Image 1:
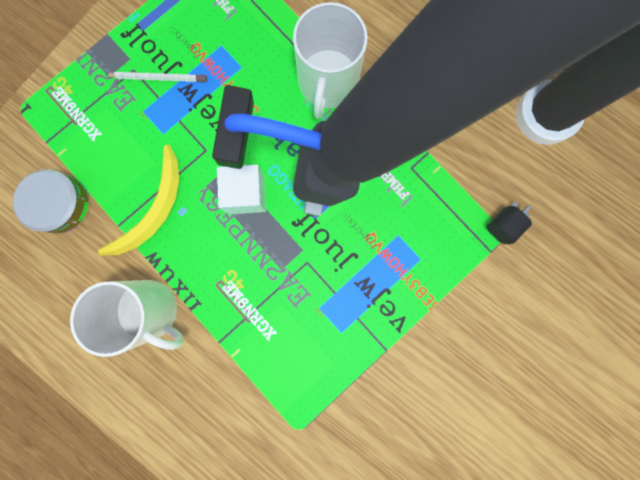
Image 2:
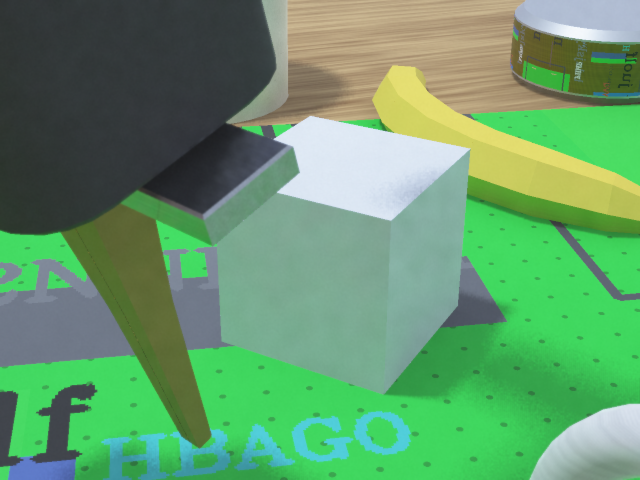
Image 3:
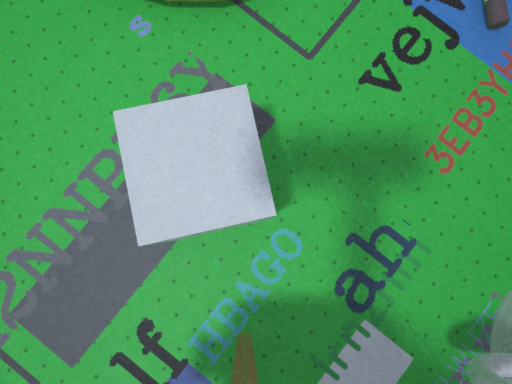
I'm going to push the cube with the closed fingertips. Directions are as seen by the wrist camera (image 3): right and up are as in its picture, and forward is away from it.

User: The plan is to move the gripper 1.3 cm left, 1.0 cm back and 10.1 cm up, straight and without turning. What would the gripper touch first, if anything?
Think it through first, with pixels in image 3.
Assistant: Path of the gripper's tip: [244, 336] to [214, 119]
Height above the table: 1.2 cm to 3.2 cm
After 5.2 cm, a finger hits the cube at [223, 227].
Answer: The cube
